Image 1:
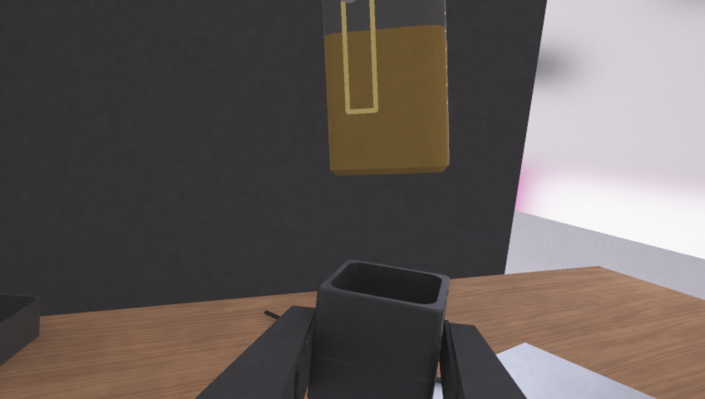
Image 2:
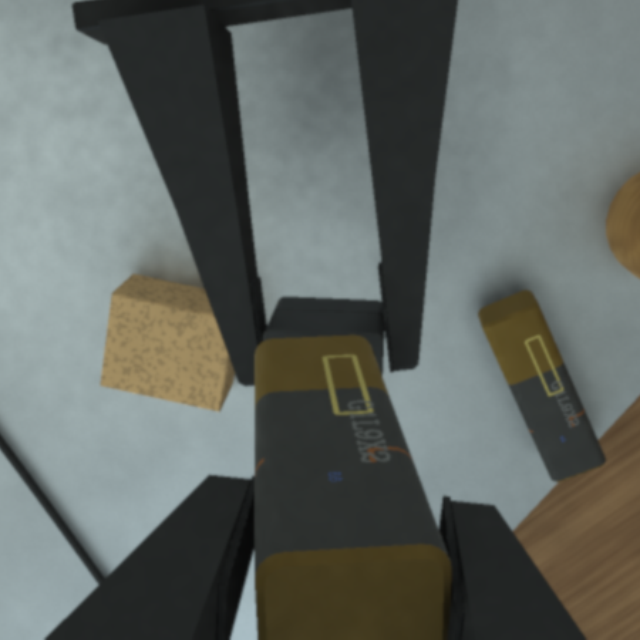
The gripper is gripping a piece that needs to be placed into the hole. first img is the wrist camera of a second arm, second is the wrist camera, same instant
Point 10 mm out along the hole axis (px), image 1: (394, 235)
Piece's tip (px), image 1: (393, 171)
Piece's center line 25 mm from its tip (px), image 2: (325, 456)
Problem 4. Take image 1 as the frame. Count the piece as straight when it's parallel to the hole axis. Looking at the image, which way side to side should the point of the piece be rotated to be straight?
Left
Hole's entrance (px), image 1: (389, 281)
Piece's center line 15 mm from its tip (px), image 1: (390, 88)
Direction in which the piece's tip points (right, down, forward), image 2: [-0.06, -0.30, 0.95]
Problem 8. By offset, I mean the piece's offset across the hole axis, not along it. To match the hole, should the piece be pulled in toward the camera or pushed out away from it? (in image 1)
Pushed out
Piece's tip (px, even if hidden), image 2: (314, 389)
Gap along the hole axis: 0.0242 m
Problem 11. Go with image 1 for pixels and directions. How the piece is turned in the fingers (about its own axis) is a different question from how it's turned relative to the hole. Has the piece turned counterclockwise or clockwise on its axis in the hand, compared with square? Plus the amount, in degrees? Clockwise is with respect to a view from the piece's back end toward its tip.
5° counterclockwise
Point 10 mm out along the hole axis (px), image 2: (318, 408)
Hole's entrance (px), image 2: (322, 388)
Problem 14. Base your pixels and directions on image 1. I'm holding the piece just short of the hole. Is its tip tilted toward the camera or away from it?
Toward the camera.
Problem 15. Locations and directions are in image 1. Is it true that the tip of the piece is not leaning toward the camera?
No
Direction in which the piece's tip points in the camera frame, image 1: [0.04, 0.99, 0.10]
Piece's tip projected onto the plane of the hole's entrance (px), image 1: (378, 295)
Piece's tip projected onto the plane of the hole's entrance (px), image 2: (324, 342)
